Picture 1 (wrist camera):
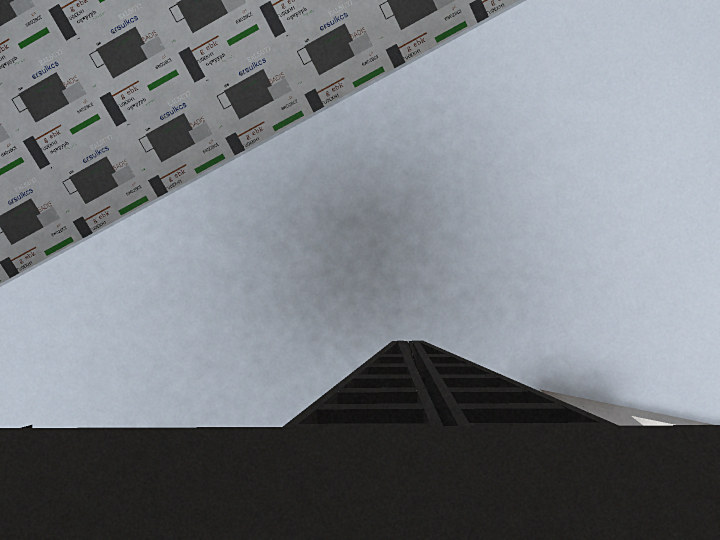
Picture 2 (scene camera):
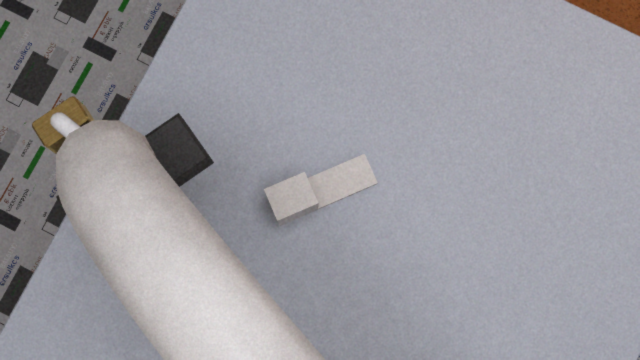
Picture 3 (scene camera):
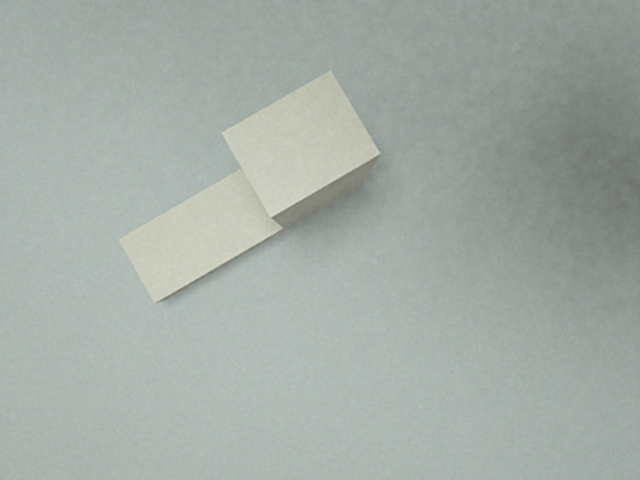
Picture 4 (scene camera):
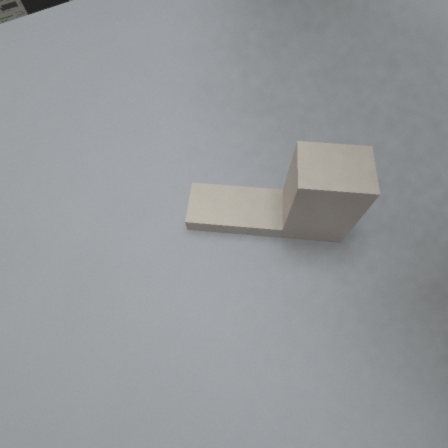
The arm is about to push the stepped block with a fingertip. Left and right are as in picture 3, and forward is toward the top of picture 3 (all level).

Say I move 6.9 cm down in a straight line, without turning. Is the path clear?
Yes
